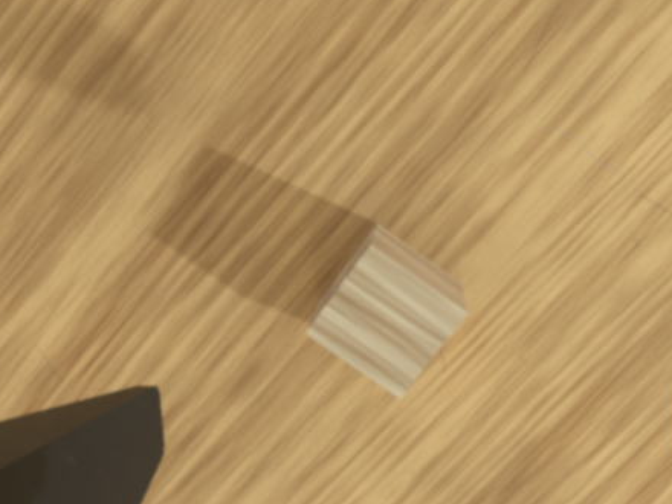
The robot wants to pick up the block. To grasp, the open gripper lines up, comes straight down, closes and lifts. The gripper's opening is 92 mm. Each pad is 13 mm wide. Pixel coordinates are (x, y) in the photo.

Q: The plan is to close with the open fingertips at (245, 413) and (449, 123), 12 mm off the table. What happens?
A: It's held firmly, and lifts cleanly.
